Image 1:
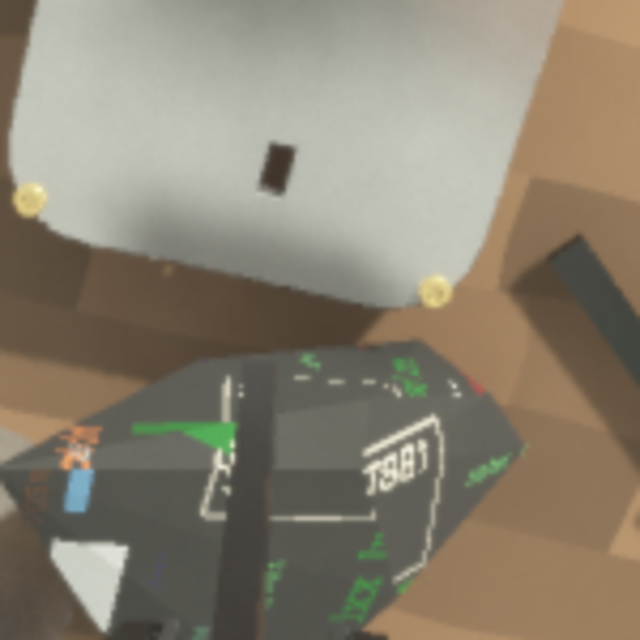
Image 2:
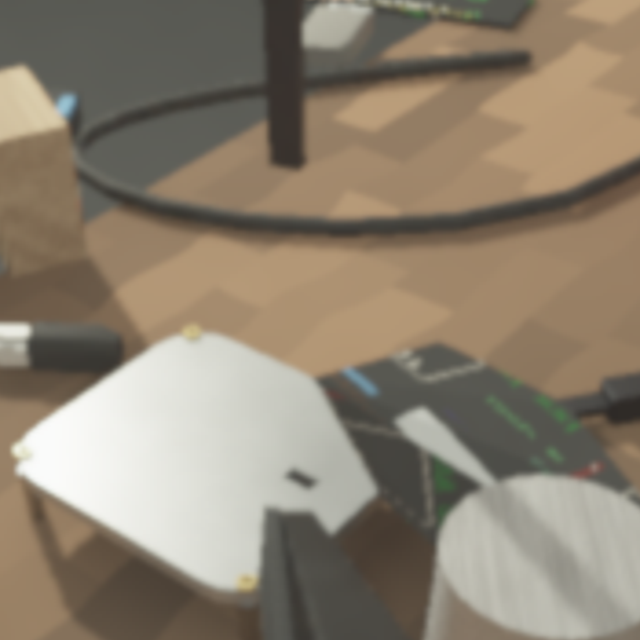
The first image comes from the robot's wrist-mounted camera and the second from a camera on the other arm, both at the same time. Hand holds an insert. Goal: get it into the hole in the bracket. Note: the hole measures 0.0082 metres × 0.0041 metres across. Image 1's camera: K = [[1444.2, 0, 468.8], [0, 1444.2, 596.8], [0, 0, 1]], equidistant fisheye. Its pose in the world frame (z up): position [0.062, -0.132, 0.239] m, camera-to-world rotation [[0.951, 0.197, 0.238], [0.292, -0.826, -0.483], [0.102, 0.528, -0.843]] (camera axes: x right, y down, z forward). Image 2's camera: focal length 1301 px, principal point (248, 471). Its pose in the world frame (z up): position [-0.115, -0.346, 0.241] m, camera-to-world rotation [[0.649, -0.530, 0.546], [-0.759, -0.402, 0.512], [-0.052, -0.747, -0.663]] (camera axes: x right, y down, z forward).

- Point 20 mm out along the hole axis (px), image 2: (299, 417)

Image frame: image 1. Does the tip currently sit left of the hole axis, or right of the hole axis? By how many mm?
Right, 0.2 mm
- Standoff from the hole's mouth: 87.2 mm
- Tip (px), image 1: (260, 393)
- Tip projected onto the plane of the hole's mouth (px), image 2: (298, 477)

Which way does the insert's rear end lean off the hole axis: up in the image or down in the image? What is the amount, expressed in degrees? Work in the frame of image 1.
Down, 1 degree
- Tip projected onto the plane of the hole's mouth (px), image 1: (277, 165)
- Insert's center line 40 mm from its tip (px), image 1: (240, 620)
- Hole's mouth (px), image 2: (301, 478)

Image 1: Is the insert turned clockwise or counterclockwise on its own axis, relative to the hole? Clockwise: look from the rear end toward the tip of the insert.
Counterclockwise
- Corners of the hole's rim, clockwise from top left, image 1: (270, 142), (296, 149), (283, 198), (257, 192)
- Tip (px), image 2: (287, 165)

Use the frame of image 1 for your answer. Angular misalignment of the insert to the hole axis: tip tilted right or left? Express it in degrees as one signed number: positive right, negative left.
1
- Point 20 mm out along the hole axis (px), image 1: (273, 207)
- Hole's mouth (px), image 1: (276, 170)
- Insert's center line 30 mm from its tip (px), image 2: (283, 25)
